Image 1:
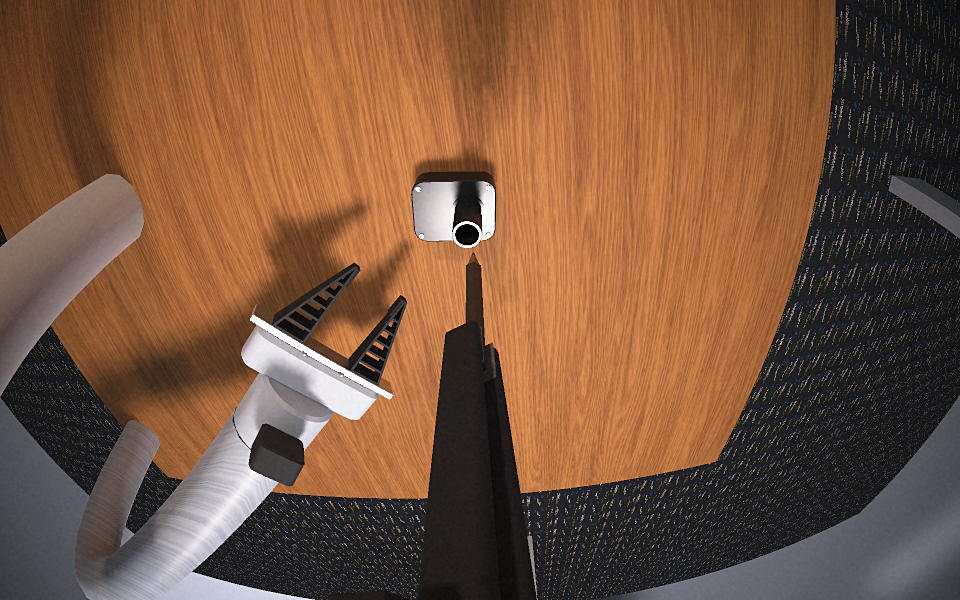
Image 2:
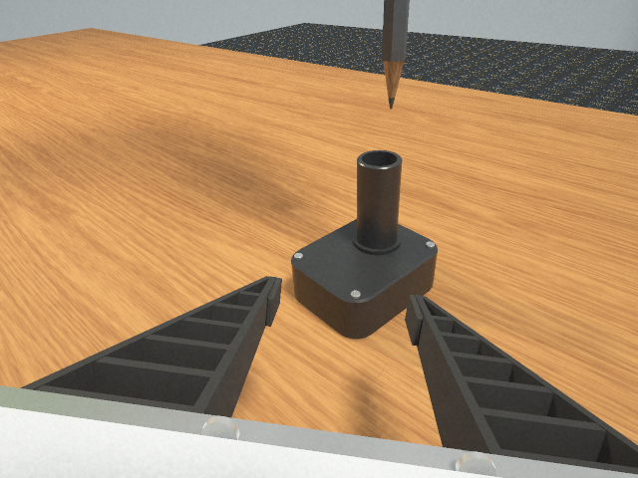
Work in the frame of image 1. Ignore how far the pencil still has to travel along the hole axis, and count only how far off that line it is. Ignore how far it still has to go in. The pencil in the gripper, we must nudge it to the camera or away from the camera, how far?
To the camera, 1.7 mm.
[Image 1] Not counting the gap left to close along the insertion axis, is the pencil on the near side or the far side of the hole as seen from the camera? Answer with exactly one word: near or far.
far
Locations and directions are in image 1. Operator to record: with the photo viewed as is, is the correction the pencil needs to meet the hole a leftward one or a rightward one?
Leftward
